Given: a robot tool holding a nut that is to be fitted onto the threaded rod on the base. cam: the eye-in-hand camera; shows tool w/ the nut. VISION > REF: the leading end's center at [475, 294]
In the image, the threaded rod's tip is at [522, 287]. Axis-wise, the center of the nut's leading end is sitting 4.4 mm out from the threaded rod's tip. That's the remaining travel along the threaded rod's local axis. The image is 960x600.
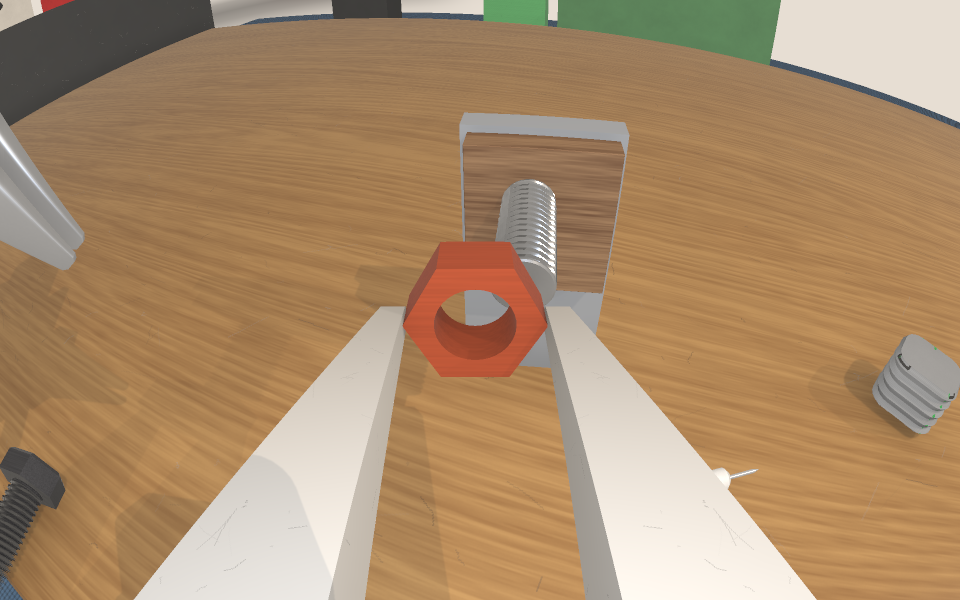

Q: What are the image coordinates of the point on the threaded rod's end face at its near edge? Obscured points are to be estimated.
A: [527, 262]
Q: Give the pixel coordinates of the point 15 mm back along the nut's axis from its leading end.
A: [475, 322]
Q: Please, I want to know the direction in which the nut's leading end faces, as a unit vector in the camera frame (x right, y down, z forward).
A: [0.00, -0.49, 0.87]
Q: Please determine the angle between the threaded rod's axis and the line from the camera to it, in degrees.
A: 39°
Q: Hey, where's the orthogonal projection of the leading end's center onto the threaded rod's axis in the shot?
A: [522, 297]
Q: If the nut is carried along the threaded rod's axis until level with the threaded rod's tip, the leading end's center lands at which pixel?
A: [477, 284]
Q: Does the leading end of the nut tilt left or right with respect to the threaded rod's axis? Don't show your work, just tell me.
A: left
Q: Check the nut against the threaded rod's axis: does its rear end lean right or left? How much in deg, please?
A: right, 6°
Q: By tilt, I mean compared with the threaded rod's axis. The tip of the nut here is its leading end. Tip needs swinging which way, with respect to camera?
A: Toward the camera.
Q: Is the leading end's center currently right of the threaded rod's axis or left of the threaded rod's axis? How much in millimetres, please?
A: left, 13.1 mm
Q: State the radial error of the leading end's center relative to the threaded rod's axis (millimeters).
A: 13.1 mm
